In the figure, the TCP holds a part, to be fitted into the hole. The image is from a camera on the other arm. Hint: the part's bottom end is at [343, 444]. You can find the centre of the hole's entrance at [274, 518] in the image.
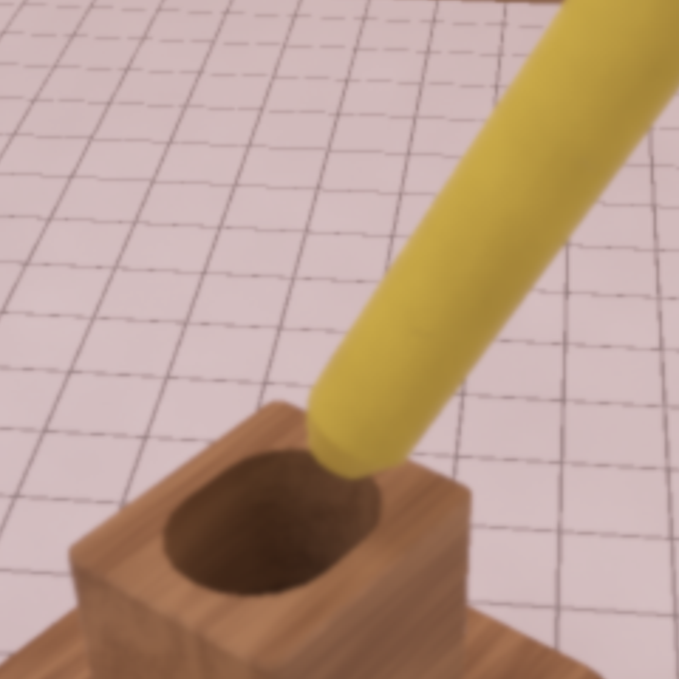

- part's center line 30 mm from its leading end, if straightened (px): [333, 91]
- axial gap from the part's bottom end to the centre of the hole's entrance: 9.5 mm
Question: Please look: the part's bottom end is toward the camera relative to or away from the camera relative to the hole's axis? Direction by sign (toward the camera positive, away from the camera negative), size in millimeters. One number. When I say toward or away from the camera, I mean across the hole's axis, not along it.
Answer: 2.2
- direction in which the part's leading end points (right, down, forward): [-0.50, 0.63, 0.59]
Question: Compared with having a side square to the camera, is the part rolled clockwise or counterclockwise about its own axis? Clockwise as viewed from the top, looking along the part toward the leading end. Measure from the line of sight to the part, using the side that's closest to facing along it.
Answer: counterclockwise
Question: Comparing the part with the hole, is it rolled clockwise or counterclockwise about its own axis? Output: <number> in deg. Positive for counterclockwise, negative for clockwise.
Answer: 21
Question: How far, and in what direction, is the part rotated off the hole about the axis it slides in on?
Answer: 21 degrees counterclockwise
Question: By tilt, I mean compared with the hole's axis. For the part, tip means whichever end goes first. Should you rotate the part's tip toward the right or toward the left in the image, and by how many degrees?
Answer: Toward the right, 30°
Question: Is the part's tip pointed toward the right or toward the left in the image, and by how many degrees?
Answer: Toward the left, 30°
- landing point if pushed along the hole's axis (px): [345, 532]
